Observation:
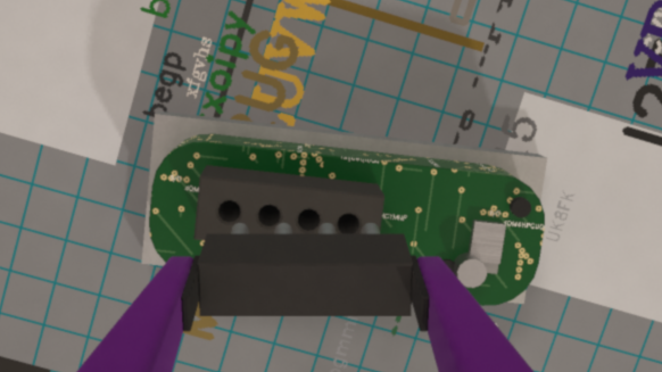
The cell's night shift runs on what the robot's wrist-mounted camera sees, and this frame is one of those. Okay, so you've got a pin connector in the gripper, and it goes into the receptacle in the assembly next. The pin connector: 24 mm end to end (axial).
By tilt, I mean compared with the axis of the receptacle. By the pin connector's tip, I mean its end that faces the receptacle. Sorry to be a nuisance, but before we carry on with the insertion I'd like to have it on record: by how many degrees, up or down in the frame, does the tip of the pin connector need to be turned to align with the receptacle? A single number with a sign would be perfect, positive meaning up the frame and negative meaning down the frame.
-8°
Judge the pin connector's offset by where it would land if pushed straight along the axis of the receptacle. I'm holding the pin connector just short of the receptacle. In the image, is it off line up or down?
up
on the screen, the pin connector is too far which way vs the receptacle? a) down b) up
b
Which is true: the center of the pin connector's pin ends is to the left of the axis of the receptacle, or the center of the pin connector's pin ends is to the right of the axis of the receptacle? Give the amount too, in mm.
3.0 mm right
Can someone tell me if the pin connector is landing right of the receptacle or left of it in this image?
It's landing right of it.
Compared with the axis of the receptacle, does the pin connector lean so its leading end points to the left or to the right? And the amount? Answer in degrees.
1 degree right
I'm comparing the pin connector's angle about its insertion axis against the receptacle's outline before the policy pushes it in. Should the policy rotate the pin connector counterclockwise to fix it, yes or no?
No.
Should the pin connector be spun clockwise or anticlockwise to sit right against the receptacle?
clockwise
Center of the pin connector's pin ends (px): (305, 230)
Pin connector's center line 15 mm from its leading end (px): (305, 266)
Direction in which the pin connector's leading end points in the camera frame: [0.00, -0.28, 0.96]
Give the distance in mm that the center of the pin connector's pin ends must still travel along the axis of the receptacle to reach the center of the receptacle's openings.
Unclear from nearly end-on: probably 0 to 16 mm. A look from the side would settle it.
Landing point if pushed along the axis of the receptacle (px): (304, 215)
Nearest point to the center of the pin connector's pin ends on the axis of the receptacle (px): (289, 234)
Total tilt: 8 degrees
